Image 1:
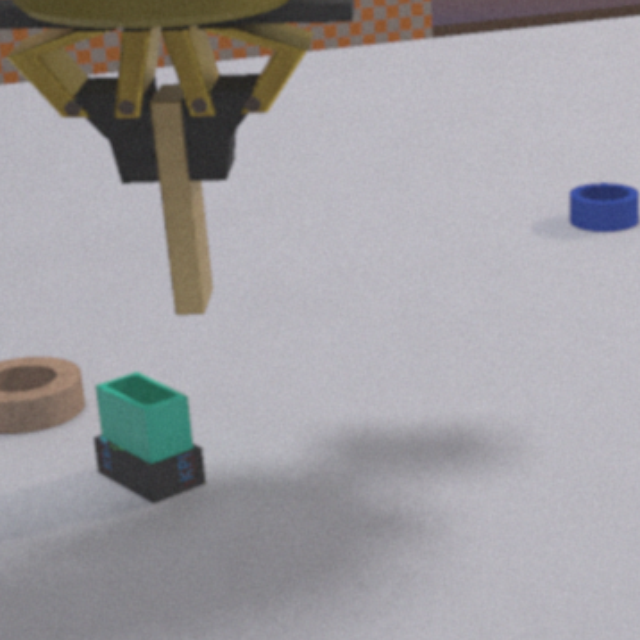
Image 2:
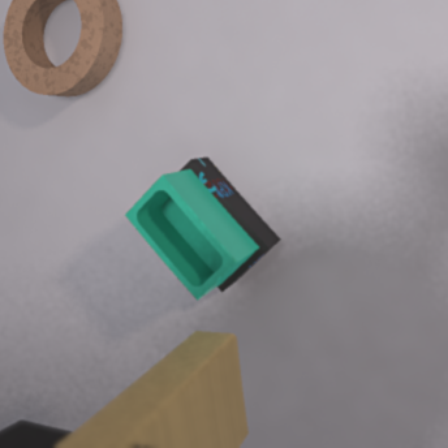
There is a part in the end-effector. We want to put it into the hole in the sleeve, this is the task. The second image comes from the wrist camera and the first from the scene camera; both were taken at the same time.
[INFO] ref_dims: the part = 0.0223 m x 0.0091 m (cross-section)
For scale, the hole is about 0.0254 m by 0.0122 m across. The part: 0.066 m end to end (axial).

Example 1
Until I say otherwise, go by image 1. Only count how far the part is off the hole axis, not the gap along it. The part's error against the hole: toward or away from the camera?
Toward

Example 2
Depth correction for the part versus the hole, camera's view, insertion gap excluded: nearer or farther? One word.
farther

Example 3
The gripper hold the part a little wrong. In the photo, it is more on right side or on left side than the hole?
Right side

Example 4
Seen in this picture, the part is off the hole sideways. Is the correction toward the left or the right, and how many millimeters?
Toward the left, 19 mm

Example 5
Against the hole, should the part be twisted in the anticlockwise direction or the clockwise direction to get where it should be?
anticlockwise

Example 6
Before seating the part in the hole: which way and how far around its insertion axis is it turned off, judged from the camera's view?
clockwise 42°
